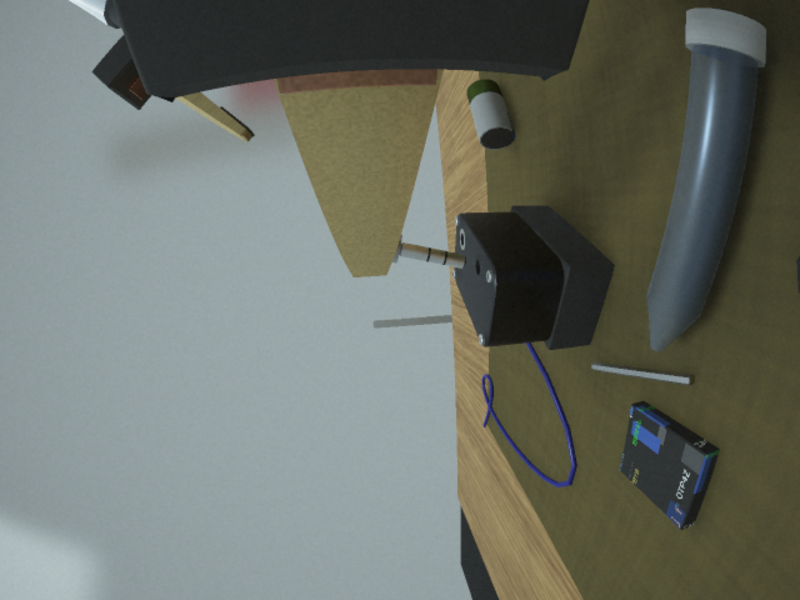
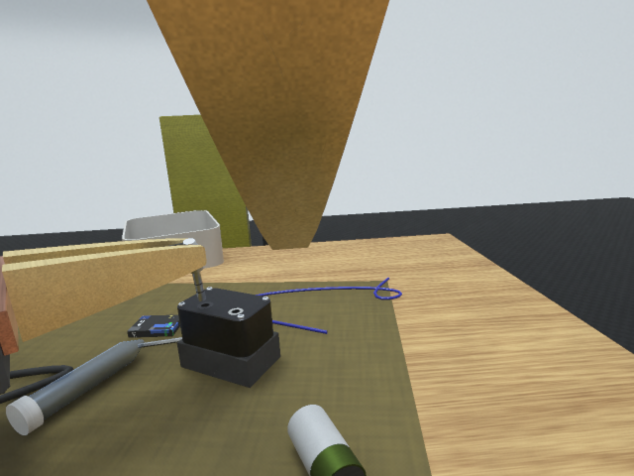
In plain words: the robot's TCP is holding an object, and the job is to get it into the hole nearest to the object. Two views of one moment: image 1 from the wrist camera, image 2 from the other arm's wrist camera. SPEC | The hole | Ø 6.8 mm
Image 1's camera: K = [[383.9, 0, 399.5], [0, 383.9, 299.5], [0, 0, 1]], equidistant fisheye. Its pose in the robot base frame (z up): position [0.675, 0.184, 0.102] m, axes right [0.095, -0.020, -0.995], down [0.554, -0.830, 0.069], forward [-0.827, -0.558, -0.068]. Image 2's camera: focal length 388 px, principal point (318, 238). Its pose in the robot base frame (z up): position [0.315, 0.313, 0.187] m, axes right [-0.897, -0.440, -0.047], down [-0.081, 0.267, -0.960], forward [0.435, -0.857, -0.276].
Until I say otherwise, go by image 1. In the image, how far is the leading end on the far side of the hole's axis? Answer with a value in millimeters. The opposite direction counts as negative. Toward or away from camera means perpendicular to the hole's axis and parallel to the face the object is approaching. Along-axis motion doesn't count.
-0.9
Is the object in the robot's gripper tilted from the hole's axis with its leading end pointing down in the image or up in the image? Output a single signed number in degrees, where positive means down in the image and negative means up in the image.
14
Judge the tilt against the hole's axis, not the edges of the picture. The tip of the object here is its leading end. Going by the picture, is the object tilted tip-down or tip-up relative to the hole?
tip-down
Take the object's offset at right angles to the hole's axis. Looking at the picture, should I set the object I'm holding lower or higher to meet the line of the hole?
lower
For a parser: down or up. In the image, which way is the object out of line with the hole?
up
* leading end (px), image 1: (465, 262)
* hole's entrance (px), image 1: (478, 267)
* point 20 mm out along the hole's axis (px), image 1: (434, 270)
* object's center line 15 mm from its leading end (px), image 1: (432, 255)
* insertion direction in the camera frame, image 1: [1.00, -0.07, 0.07]
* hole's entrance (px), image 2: (205, 305)
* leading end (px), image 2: (202, 299)
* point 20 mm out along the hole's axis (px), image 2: (202, 282)
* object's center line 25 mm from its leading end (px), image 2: (196, 274)
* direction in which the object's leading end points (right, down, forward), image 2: [0.03, 0.86, 0.50]
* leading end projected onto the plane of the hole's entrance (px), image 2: (203, 306)
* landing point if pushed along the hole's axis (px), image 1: (478, 261)
